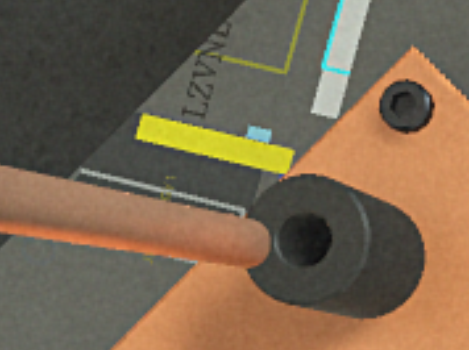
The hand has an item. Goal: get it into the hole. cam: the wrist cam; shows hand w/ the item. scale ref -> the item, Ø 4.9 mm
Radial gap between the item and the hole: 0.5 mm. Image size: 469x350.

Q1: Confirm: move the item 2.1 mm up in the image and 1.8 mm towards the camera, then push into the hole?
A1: Not yet. Tilt the item's tail end 3° up in the image, pivoting on its leading end. Then make that move, and slide it straight in.
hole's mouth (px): [303, 239]
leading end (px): [247, 243]
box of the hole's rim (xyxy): [276, 211, 330, 266]
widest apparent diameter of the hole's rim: 56 px
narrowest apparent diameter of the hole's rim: 53 px
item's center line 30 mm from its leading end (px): [49, 207]
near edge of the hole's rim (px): [329, 246]
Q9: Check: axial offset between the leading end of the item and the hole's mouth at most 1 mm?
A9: no
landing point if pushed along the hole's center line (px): [281, 253]
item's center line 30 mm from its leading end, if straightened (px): [55, 188]
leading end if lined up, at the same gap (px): [269, 228]
